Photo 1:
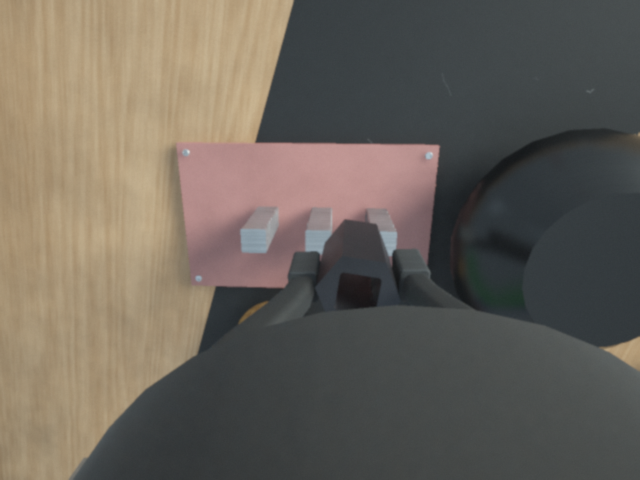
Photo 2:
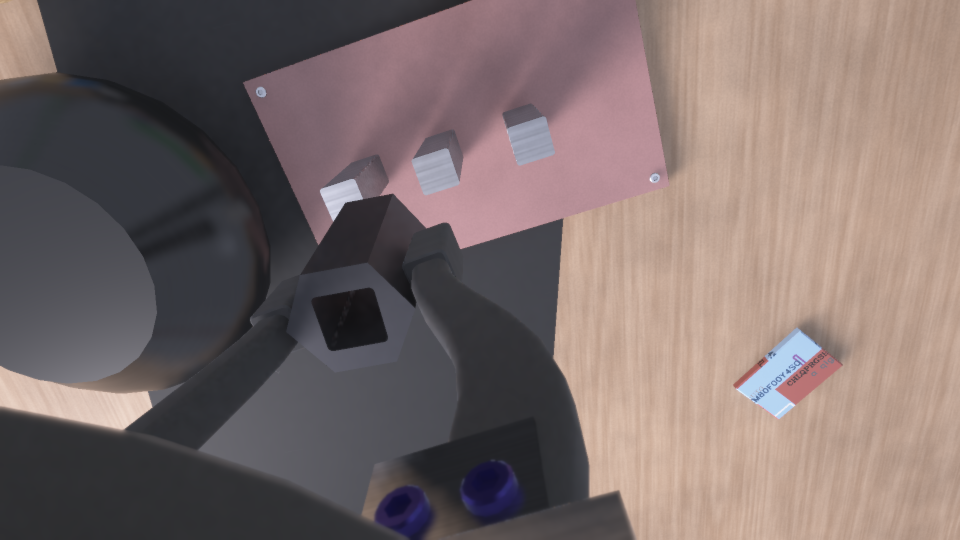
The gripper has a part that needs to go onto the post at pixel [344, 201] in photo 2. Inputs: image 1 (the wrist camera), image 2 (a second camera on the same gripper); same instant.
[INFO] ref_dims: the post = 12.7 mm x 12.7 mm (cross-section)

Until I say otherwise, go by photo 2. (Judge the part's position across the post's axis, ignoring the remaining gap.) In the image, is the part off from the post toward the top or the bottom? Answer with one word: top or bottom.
bottom
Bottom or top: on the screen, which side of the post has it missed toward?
bottom
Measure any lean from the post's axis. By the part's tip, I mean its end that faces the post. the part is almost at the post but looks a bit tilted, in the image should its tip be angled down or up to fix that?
its tip should be angled down.
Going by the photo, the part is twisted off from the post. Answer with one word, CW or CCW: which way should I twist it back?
CCW
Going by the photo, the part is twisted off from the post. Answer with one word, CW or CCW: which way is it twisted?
CW
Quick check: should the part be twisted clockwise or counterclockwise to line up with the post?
counterclockwise
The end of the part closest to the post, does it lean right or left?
It leans left.
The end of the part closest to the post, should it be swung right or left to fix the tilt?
It should be swung right.
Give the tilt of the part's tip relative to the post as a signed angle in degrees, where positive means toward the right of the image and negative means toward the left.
-3°
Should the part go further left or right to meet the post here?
left
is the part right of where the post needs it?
yes
